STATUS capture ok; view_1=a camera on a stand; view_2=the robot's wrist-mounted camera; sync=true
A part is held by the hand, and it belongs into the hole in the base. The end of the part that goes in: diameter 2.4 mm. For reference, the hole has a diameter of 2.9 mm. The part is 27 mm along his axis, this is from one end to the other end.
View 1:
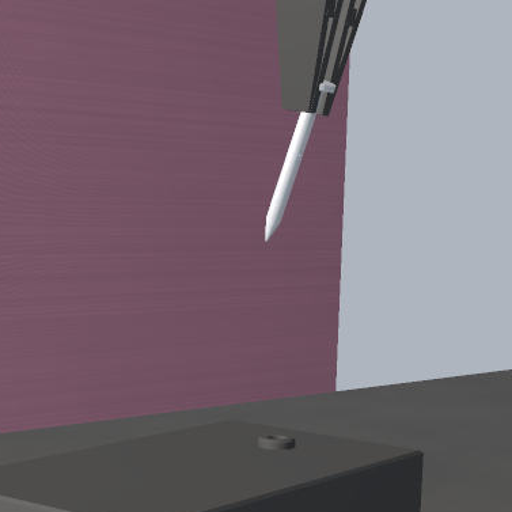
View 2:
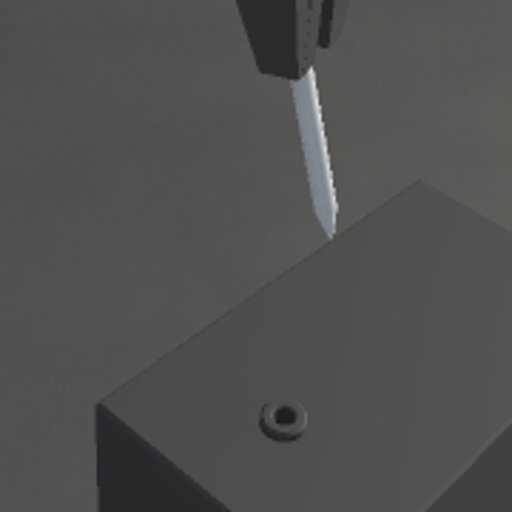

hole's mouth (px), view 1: [276, 437]
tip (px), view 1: [266, 240]
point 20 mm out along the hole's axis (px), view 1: [281, 315]
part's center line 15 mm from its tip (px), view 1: [295, 152]
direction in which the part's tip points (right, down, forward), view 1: [-0.30, 0.88, 0.37]
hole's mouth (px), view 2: [284, 415]
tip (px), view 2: [331, 239]
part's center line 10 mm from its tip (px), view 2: [316, 155]
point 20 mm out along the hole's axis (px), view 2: [297, 302]
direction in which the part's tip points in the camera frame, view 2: [0.16, 0.90, 0.41]
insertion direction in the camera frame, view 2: [-0.10, 0.78, 0.62]
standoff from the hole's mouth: 32 mm
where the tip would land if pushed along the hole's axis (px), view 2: [304, 429]
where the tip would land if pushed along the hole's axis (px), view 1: [260, 434]

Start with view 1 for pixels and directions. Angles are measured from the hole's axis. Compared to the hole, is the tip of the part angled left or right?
Left.

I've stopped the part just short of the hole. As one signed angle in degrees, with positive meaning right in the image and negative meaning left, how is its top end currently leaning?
16°

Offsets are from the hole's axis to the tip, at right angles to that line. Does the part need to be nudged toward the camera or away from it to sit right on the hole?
Toward it

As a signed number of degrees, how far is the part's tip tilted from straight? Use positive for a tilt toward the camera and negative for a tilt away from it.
-13°

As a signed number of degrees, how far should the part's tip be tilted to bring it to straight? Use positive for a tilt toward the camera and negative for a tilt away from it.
+13°

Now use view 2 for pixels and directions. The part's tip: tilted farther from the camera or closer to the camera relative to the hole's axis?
closer

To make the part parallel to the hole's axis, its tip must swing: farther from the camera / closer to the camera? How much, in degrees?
13° farther

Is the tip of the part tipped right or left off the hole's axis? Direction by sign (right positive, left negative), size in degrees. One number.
16

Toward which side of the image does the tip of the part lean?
Right
